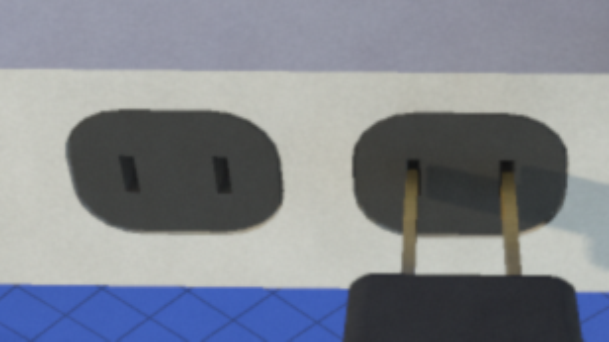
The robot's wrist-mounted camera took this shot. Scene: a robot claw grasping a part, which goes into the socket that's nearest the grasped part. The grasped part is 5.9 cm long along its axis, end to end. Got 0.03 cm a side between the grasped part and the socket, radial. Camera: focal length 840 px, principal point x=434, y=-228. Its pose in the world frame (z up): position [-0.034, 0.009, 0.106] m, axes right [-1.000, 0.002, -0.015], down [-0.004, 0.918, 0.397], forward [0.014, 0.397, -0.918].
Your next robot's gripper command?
It's lined up and straight, so push it straight in.
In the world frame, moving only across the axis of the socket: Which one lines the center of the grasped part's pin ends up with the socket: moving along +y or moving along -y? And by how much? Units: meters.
0.0000 m
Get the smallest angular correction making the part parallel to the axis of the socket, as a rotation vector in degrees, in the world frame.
[0, 0, 0]
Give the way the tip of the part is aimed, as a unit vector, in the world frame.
[0.00, 0.00, -1.00]
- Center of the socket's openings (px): x=459, y=177
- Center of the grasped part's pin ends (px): x=459, y=186
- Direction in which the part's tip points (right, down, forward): [0.02, -0.40, 0.92]
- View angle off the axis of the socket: 49°
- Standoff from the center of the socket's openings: 0.0014 m
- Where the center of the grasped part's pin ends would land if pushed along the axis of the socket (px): x=459, y=177
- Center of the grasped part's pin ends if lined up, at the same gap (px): x=460, y=186
